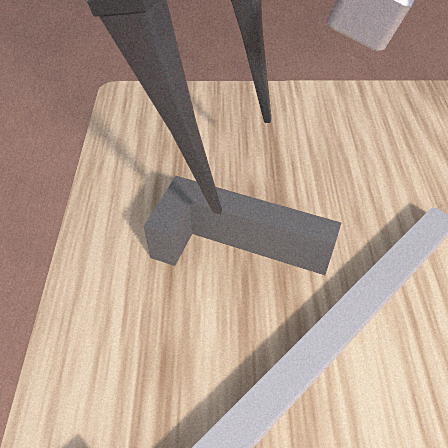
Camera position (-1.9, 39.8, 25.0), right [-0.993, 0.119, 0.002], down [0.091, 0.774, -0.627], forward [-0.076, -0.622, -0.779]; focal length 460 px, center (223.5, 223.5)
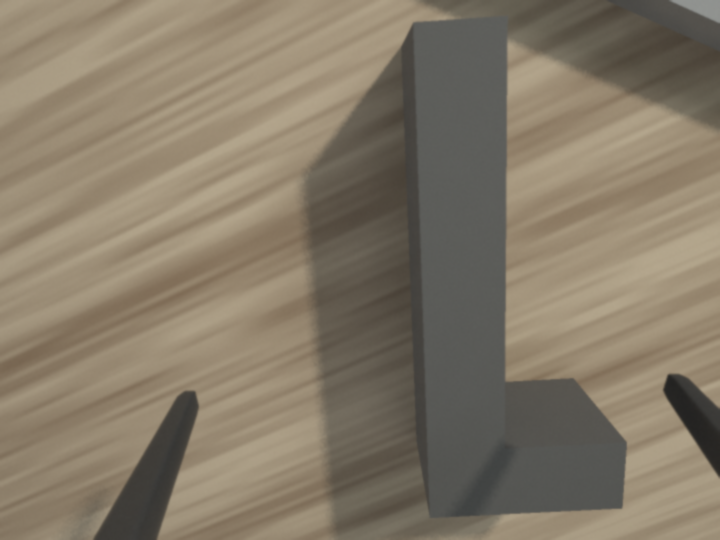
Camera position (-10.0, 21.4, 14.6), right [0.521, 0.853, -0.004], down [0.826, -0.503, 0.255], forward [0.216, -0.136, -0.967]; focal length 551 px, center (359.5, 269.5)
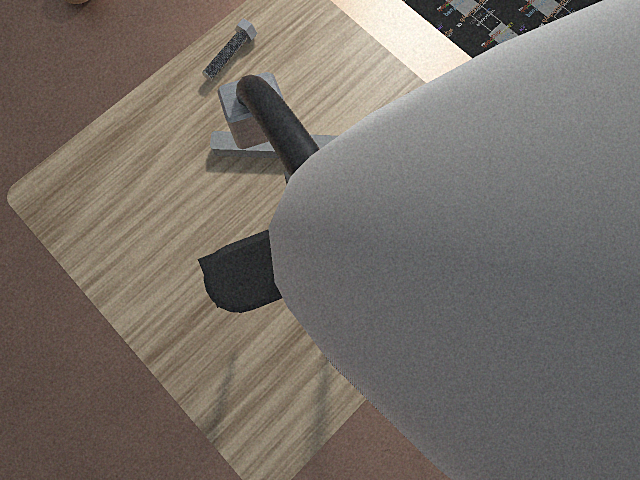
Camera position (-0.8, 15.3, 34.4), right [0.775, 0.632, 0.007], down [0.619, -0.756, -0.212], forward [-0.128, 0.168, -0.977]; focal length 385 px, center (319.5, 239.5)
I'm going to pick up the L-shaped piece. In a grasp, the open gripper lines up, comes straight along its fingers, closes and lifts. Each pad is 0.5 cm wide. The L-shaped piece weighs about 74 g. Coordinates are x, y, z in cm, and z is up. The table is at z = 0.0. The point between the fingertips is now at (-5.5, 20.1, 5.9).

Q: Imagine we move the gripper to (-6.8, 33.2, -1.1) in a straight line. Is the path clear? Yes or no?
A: No
